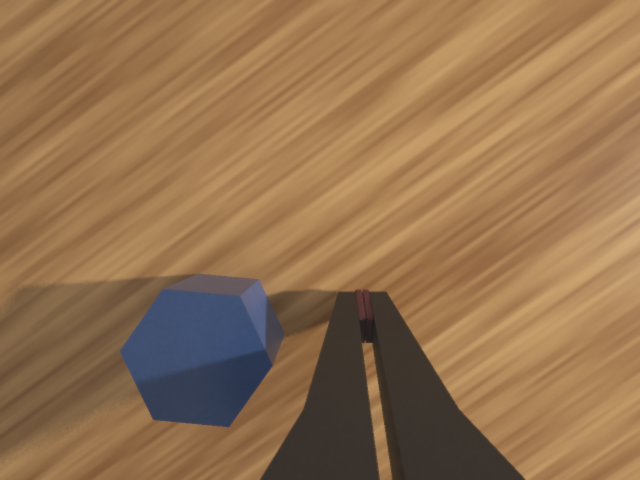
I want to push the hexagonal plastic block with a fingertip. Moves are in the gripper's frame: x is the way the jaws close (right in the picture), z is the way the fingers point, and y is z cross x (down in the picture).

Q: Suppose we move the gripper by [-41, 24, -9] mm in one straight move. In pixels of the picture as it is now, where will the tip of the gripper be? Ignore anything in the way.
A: [223, 387]

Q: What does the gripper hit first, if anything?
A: The hexagonal plastic block
